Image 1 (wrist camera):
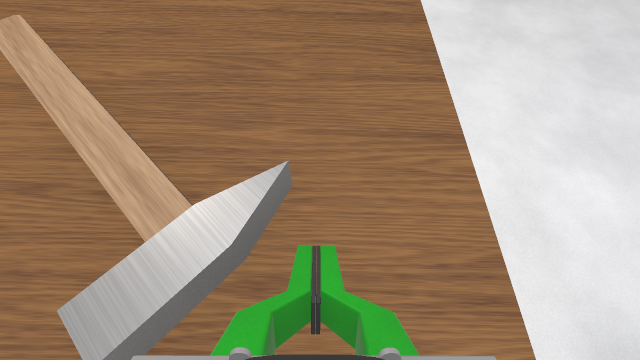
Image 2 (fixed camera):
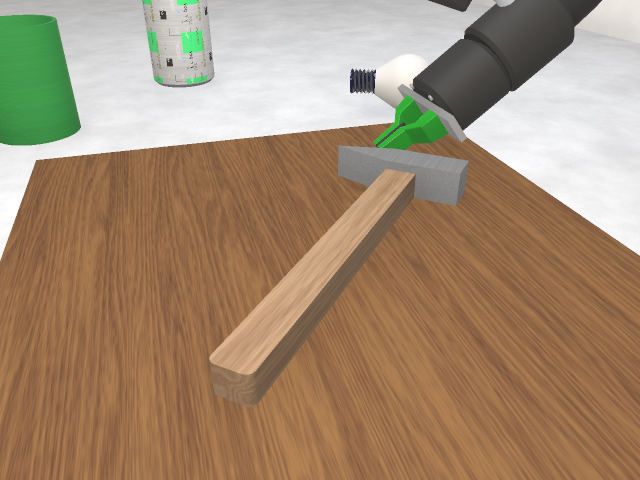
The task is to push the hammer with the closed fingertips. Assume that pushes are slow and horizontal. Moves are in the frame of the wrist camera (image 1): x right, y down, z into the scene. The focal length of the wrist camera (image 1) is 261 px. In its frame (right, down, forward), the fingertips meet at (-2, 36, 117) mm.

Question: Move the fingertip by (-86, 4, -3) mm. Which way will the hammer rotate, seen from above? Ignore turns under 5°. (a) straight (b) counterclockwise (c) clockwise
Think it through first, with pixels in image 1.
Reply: The push goes from (316, 260) to (119, 271).
In image 1, it goes mostly left.
The center of mass is at (171, 233).
The push's line passes below the center of mass.
Pushing left, below the center of mass, turns it clockwise.
Answer: c

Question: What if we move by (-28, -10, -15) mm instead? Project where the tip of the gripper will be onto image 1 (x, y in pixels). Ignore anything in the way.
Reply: (244, 245)

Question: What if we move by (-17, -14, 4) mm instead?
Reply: (280, 227)
